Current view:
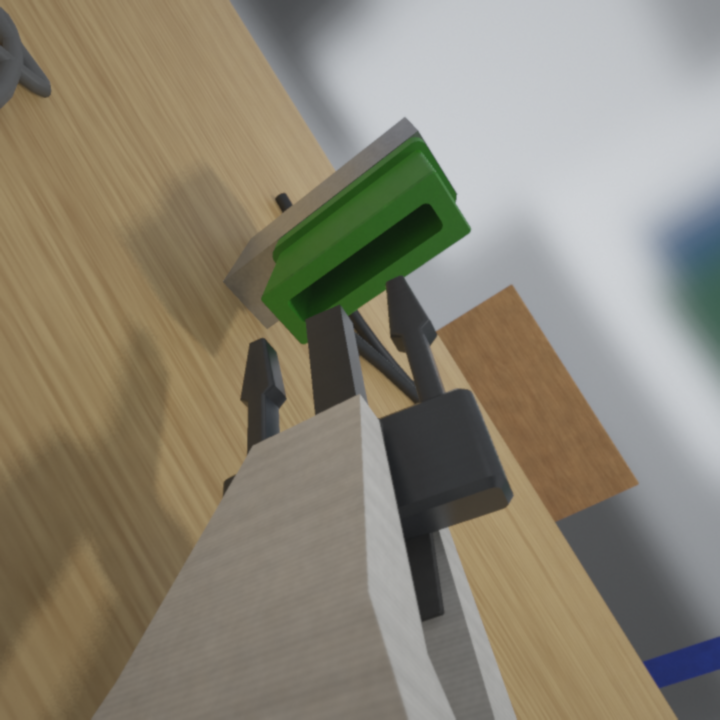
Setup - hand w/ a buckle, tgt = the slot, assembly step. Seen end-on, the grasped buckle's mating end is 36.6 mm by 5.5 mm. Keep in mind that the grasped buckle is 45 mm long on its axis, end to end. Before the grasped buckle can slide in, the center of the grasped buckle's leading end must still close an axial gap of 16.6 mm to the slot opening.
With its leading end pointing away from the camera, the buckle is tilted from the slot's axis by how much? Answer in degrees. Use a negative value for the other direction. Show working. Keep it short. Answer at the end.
If it were straight, the buckle would be seen about 26° from end-on
It's seen about 41° from end-on
Its tail end leans 41 - 26 = 15° further from the camera, so its leading end points nearer to the camera
=> -15

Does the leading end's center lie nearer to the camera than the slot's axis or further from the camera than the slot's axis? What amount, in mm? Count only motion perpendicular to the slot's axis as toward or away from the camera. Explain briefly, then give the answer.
Leading end at (328, 319), slot at (362, 266)
Gap along the axis ≈ 16.6 mm
Pushed straight in, it lands at (332, 286)
Its miss has a component of 22.4 px further from the camera
Scale that way ≈ 4.33 px/mm
Offset = 22.4 / 4.33 = 5.2 mm
=> further, 5.2 mm

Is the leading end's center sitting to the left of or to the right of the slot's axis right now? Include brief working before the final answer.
Leading end at (328, 319), slot at (362, 266)
Gap along the axis ≈ 16.6 mm
Pushed straight in, it lands at (332, 286)
Its miss has a component of 28.0 px to the left
Scale that way ≈ 4.57 px/mm
Offset = 28.0 / 4.57 = 6.1 mm
=> left

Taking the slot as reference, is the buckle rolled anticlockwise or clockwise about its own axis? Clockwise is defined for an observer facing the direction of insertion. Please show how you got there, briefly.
Across its leading end, its midline runs from (255, 352) to (407, 284)
Matched to the slot, that would run from (265, 361) to (400, 273)
So it's rolled about 11° clockwise
=> clockwise

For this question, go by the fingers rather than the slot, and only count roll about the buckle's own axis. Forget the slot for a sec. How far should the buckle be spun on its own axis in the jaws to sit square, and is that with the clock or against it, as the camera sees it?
5 degrees against the clock

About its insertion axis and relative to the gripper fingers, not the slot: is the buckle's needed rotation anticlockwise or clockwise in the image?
anticlockwise
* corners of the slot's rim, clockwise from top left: (285, 302), (427, 200), (445, 227), (304, 324)
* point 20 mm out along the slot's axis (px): (362, 304)
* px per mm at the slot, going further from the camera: 4.4
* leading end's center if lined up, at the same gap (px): (362, 297)
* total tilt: 17 deg
